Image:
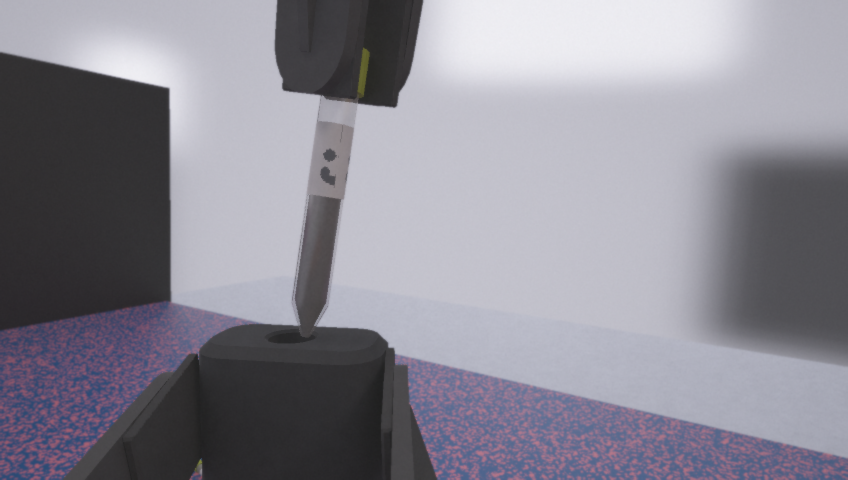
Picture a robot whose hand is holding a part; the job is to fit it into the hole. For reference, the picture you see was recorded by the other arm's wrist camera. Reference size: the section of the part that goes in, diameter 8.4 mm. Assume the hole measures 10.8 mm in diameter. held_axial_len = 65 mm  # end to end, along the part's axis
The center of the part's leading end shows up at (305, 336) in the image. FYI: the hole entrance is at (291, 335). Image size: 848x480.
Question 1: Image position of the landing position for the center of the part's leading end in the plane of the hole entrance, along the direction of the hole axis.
(305, 337)

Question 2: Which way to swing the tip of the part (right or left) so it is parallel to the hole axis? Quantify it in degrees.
right, 8 degrees

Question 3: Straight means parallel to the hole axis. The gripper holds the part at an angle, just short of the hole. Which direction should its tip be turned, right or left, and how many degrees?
Right, 8 degrees

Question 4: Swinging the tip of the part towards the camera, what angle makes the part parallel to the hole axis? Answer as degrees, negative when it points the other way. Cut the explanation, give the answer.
0

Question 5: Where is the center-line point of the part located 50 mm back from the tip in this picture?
(336, 118)

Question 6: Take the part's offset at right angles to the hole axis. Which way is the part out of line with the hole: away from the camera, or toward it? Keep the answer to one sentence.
It is out of line toward the camera.

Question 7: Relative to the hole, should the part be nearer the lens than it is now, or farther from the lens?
Farther

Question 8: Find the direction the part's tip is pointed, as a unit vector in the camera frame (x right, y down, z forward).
[-0.15, 0.99, 0.05]

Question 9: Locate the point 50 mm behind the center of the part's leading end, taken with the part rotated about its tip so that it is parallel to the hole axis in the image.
(304, 114)

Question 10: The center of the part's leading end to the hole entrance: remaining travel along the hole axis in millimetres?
0.3 mm
